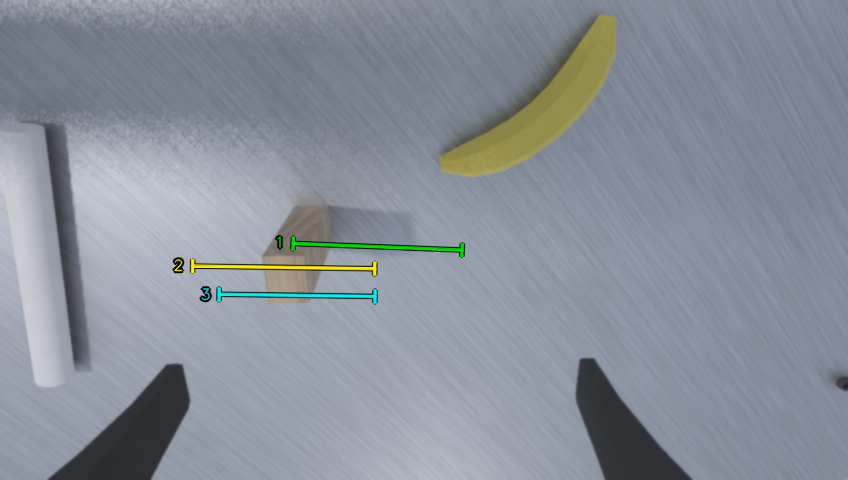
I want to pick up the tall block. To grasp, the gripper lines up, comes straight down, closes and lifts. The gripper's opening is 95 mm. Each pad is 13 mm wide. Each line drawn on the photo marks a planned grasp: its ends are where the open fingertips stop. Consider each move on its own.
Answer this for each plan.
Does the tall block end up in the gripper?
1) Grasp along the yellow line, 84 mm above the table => No
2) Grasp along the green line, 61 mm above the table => No
